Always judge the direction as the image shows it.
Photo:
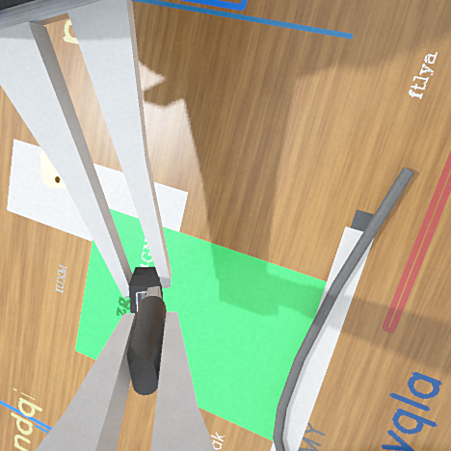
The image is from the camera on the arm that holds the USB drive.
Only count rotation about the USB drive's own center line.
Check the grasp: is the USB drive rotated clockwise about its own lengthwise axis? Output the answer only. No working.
No
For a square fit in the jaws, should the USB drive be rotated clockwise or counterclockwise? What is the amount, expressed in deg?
Clockwise, 7.0 deg
